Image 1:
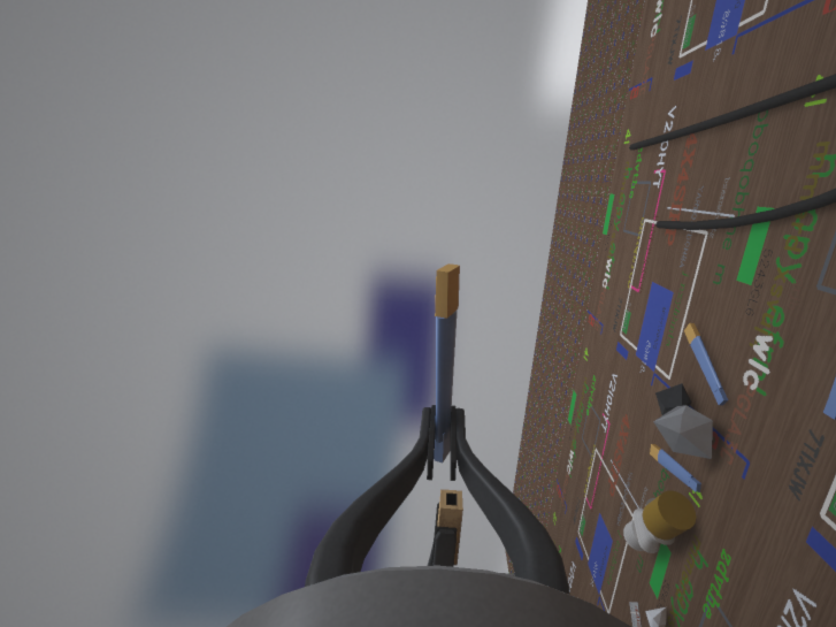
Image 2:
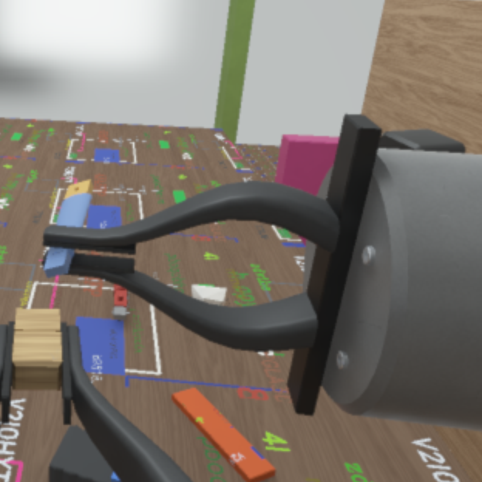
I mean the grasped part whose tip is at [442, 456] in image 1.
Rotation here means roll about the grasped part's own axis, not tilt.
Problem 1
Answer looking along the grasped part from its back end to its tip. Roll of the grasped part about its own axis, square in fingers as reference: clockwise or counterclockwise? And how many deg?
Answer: clockwise, 22°

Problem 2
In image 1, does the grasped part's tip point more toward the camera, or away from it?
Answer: away
